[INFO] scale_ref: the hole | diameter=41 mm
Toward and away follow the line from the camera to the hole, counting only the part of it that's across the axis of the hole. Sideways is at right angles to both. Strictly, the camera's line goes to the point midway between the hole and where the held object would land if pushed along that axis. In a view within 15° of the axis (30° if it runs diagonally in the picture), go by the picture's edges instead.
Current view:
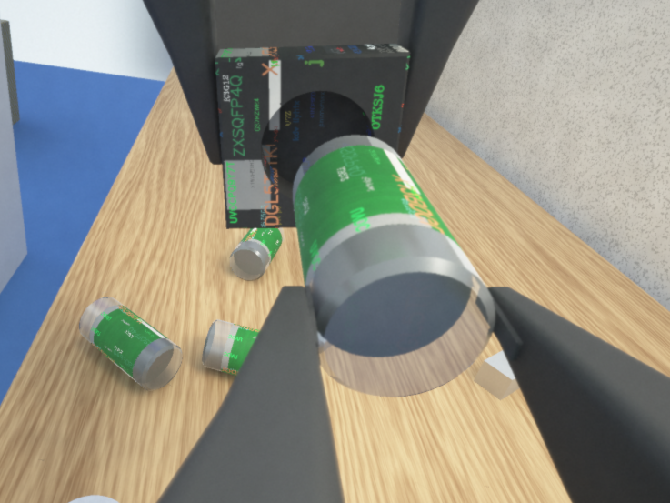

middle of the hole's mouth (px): (317, 150)
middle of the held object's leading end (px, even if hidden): (348, 189)
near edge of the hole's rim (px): (299, 95)
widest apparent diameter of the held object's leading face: 103 px
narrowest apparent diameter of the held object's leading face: 91 px
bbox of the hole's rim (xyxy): [260, 91, 375, 203]
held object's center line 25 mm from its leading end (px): (361, 225)
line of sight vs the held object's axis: 25 degrees
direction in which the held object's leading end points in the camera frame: [0.01, -0.56, 0.83]
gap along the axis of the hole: 25 mm
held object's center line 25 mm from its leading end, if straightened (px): (360, 222)
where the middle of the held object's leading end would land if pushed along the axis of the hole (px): (338, 162)
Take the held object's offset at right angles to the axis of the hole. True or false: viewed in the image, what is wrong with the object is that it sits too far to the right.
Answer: True
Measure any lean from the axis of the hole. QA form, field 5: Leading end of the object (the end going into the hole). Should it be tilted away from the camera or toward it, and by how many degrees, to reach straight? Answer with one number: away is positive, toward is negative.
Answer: 2°
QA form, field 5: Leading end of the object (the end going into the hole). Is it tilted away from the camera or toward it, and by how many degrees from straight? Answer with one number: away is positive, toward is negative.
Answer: -2°
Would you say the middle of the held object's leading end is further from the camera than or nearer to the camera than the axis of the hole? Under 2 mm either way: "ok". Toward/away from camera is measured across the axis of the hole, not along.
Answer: further
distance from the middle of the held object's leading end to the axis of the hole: 9 mm
